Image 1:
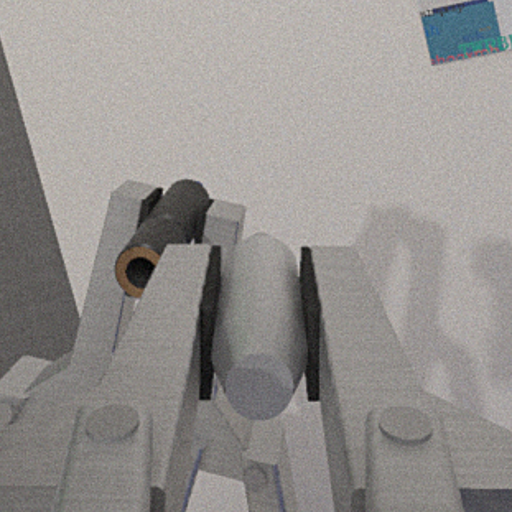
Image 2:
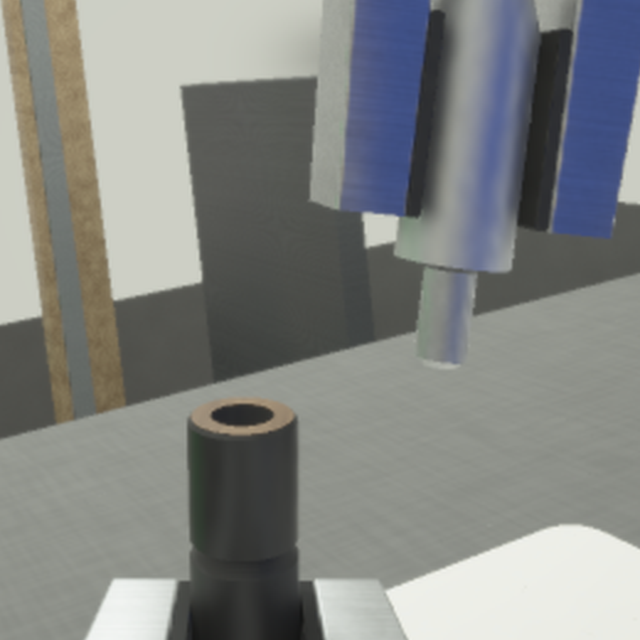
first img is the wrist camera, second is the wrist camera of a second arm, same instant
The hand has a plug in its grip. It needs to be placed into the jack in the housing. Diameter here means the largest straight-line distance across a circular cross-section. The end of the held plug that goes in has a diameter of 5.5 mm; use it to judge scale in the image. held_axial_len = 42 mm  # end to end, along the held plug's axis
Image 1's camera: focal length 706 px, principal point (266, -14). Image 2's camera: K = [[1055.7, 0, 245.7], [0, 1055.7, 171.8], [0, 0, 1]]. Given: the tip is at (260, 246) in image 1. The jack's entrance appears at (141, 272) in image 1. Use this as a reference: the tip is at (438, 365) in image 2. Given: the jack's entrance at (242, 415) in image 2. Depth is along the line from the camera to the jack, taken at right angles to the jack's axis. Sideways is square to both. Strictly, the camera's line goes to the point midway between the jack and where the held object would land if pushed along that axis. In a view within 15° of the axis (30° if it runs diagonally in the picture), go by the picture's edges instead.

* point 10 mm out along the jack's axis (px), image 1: (122, 301)
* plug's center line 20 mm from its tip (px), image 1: (260, 298)
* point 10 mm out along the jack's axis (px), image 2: (240, 313)
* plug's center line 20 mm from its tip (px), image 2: (462, 176)
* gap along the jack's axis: 1.2 mm
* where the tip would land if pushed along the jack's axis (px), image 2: (438, 375)
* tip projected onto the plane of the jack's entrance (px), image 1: (261, 243)
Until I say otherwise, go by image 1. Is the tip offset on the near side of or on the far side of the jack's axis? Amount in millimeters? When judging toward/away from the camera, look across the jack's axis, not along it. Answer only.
16.0 mm to the near side
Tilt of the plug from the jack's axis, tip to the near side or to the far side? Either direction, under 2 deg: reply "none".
far side
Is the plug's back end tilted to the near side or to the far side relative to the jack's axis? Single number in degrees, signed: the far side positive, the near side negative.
-7
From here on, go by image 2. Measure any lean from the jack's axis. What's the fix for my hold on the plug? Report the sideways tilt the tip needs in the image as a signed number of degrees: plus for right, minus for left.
7°
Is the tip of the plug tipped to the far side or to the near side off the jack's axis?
near side
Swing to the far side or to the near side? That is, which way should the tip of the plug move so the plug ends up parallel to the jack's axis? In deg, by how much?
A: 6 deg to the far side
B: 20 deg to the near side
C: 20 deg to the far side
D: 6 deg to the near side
A
